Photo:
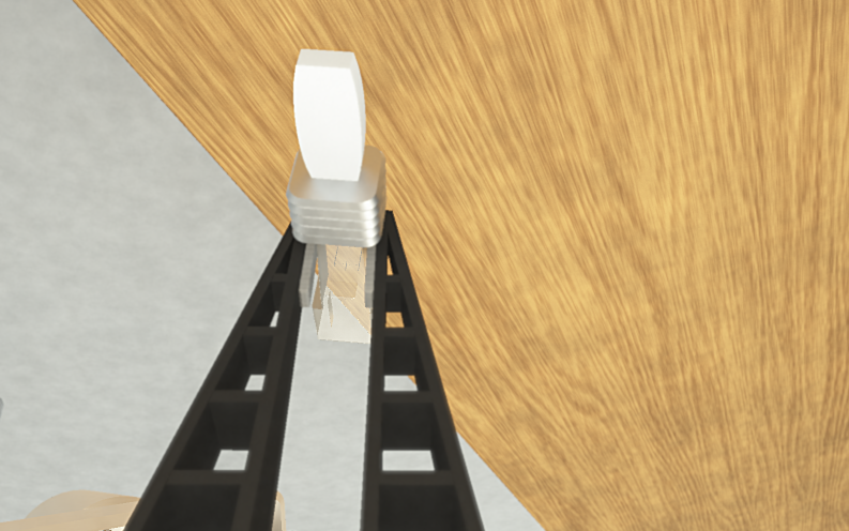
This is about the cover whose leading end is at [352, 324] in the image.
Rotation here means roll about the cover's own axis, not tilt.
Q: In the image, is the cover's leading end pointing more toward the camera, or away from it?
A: Away

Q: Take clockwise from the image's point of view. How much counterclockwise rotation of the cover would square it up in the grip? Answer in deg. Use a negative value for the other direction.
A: 6

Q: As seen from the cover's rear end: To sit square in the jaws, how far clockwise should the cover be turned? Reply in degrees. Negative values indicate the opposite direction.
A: -6
